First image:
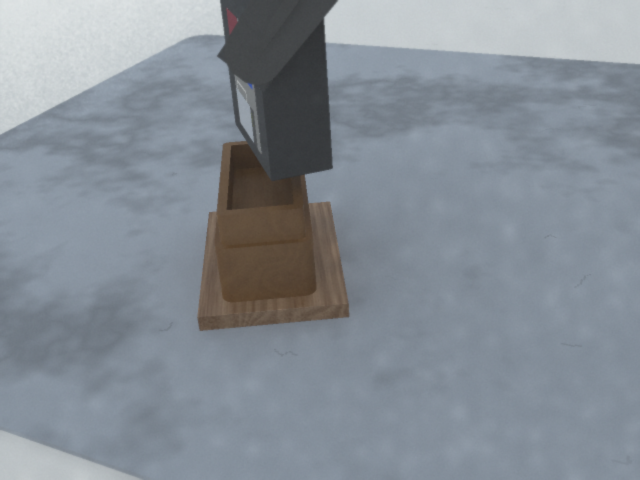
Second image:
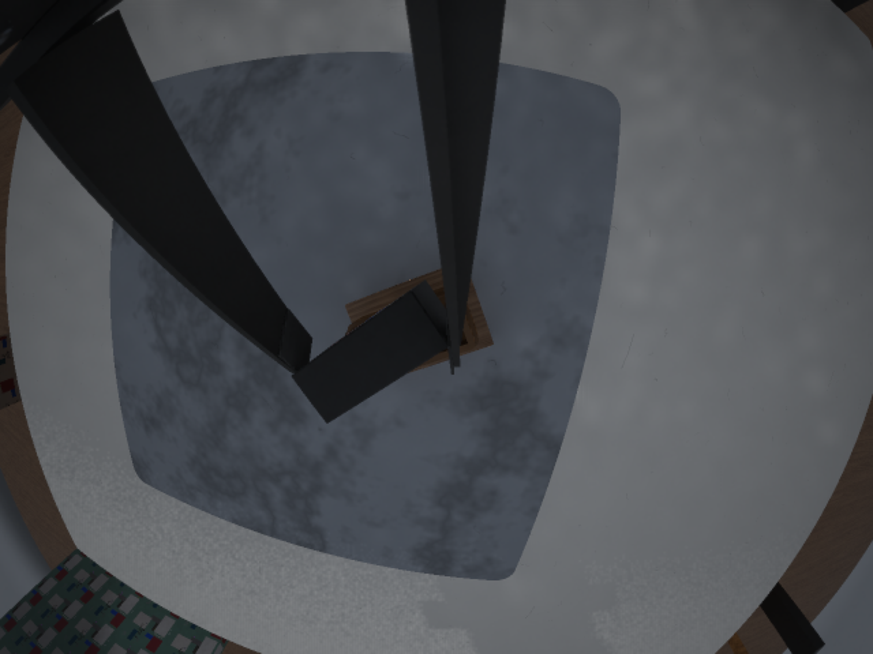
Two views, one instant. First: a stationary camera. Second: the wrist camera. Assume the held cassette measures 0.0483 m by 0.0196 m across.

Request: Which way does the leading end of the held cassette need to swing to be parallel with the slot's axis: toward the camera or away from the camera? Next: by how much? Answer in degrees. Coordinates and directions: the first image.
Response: 0.6° toward
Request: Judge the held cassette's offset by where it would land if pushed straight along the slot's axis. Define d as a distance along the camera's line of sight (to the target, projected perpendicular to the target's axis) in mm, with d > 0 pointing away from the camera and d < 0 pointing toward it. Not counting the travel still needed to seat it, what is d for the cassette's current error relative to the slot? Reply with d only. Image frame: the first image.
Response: 3.4
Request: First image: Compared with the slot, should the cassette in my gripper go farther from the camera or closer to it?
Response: It should go closer to the camera.
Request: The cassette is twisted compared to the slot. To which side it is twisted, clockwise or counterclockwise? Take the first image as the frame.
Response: Counterclockwise
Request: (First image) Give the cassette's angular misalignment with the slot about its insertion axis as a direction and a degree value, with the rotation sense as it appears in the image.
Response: anticlockwise 14.1 deg
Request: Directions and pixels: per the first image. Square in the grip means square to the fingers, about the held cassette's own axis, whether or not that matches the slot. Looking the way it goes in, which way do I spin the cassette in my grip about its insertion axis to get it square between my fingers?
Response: Clockwise
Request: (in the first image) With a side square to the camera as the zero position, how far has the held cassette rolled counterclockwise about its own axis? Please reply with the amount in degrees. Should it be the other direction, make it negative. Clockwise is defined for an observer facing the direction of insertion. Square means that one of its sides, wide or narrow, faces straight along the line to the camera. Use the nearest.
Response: 13.6
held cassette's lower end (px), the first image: (280, 146)
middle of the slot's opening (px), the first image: (259, 172)
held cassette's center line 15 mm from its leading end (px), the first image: (276, 103)
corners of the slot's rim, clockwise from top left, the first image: (231, 145), (287, 140), (293, 204), (226, 210)
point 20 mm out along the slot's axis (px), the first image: (253, 115)
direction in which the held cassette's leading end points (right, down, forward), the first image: [0.06, 0.86, 0.51]
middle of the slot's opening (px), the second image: (408, 340)
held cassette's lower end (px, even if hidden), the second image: (392, 330)
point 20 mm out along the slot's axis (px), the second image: (401, 352)
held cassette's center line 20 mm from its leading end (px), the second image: (383, 341)
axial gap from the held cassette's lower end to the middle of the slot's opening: 7.2 mm
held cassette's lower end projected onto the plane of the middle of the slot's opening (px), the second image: (395, 327)
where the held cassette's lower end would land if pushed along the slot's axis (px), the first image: (282, 165)
